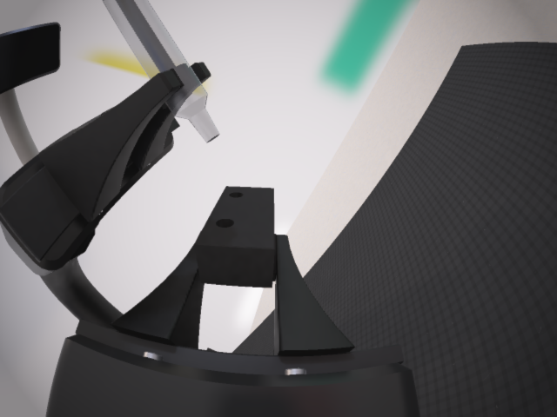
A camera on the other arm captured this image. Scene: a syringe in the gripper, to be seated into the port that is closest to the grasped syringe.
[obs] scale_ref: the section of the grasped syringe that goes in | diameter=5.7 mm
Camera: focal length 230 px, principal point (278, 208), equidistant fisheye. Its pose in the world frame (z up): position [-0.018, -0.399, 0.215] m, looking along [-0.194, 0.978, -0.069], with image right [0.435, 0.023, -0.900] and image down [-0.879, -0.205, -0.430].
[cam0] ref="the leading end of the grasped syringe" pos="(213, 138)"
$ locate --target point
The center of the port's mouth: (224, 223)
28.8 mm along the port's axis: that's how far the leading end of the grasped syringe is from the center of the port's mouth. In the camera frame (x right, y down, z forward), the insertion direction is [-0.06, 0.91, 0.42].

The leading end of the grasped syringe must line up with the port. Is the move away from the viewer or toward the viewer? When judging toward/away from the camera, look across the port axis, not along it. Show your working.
Tip at (213, 138), port at (224, 223)
Gap along the axis ≈ 28.8 mm
Pushed straight in, it lands at (216, 227)
Its miss has a component of 3.9 px toward the viewer
Scale that way ≈ 1.44 px/mm
Offset = 3.9 / 1.44 = 2.7 mm
Answer: Away
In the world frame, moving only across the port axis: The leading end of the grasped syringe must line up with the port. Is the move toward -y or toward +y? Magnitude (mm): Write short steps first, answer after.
Move to the right ≈ 2.8 mm, along [0.42, 0.28, -0.86]
Move away from the viewer ≈ 2.7 mm, along [0.09, 0.93, 0.34]
y: 2.8 × 0.28 + 2.7 × 0.93 = 3.3 mm
Answer: +y, 3.3 mm
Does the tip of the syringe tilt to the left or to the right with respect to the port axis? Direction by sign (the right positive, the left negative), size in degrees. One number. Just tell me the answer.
32
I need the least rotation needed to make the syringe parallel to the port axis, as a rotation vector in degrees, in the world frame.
[2, 30, 12]
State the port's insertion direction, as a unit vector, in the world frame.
[-0.90, 0.22, -0.37]
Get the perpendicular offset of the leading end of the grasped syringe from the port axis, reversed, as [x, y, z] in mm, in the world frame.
[1.4, 3.3, -1.5]
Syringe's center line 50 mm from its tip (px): (128, 6)
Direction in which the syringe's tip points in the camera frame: [0.46, 0.73, 0.51]
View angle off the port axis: 62°
